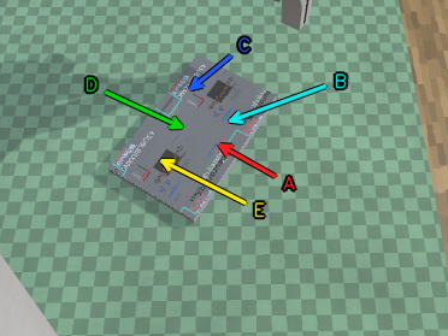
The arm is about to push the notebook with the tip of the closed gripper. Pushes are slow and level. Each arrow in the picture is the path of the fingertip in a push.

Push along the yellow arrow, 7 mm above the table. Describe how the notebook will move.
It slides, and turns clockwise by about 35° (seen from above).

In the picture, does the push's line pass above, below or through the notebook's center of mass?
Below it

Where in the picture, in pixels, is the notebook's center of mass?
[196, 132]
